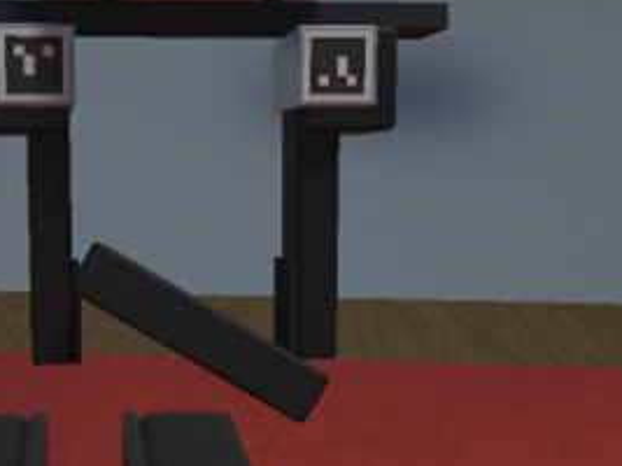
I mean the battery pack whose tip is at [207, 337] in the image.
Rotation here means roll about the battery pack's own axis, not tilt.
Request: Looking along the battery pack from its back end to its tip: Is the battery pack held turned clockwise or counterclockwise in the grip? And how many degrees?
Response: 31.0° counterclockwise
